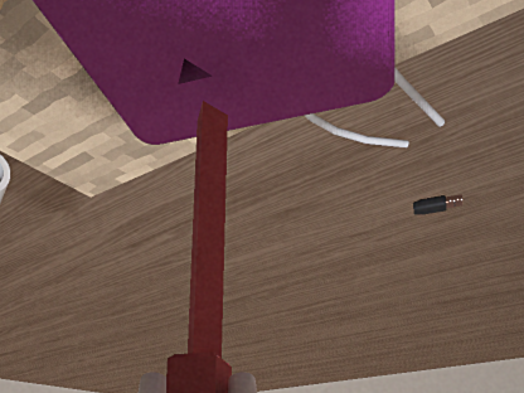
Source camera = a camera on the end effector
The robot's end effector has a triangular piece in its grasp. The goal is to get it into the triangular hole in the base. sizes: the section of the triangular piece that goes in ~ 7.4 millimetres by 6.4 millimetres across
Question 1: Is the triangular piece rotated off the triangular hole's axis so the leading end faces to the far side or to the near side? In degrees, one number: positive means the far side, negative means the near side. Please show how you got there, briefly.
Leading end at (209, 111)
50 mm back along its center line: (201, 324)
If it were straight, that would be at (210, 325)
The difference has a component of 0.7 px to the near side
At about 1.32 px/mm, that's 0.7 / 1.32 = 0.5 mm
Its back end leans asin(0.5 / 50) = 1° that way, so its leading end points to the far side
Answer: 1
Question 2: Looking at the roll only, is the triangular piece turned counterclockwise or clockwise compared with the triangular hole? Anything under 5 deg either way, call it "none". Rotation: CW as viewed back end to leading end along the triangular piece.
none
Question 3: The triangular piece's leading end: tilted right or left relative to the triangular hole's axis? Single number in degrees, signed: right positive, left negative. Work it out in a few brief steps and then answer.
Leading end at (209, 111)
50 mm back along its center line: (201, 324)
If it were straight, that would be at (210, 325)
The difference has a component of 8.9 px left
At about 4.92 px/mm, that's 8.9 / 4.92 = 1.8 mm
Its back end leans asin(1.8 / 50) = 2° that way, so its leading end points right
Answer: 2
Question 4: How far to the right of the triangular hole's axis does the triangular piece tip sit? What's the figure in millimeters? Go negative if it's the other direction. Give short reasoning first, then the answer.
Leading end at (209, 111), triangular hole at (191, 73)
Gap along the axis ≈ 6.9 mm
Pushed straight in, it lands at (209, 85)
Its miss has a component of 17.6 px right
Scale that way ≈ 4.44 px/mm
Offset = 17.6 / 4.44 = 4.0 mm
Answer: 4.0
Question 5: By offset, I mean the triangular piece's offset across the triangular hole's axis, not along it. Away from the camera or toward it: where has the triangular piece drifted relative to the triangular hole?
Away from it
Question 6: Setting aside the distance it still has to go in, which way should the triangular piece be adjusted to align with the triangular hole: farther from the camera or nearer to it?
Nearer
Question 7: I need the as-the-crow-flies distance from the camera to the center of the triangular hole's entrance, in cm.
13.8 cm
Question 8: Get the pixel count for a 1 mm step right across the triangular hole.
4.5
